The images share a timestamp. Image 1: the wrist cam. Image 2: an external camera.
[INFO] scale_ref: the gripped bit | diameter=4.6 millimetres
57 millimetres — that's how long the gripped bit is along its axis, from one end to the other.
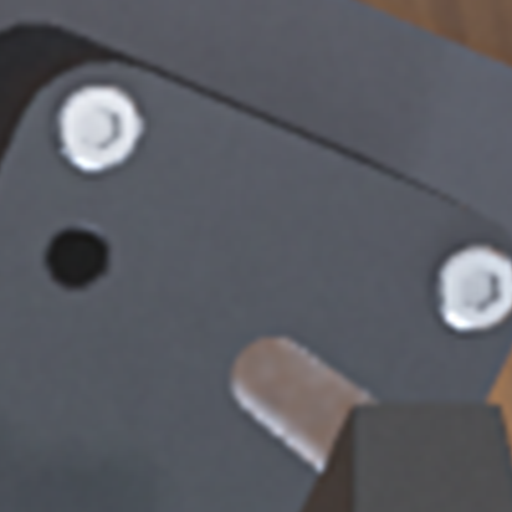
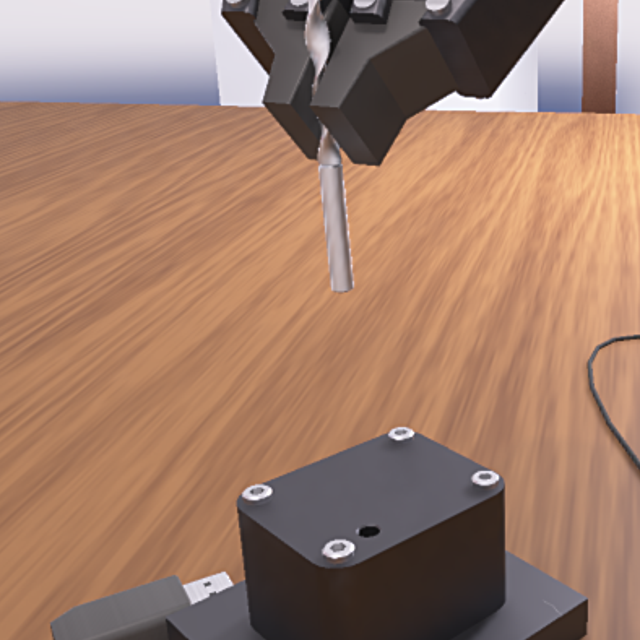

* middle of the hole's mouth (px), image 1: (78, 257)
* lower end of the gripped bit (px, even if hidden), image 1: (269, 374)
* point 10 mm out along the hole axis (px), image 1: (102, 281)
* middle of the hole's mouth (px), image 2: (368, 530)
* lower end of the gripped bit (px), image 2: (342, 290)
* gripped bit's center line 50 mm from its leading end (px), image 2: (317, 34)
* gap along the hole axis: 58.8 mm
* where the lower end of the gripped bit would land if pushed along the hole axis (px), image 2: (360, 540)
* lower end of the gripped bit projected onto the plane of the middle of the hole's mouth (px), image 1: (75, 204)
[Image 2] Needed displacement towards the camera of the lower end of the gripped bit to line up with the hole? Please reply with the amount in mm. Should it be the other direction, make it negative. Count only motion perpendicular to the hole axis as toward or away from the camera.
-3.8
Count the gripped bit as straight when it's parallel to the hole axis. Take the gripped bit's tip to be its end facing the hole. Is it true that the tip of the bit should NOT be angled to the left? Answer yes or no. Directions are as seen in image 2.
no
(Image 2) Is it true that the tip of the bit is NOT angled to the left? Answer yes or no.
yes
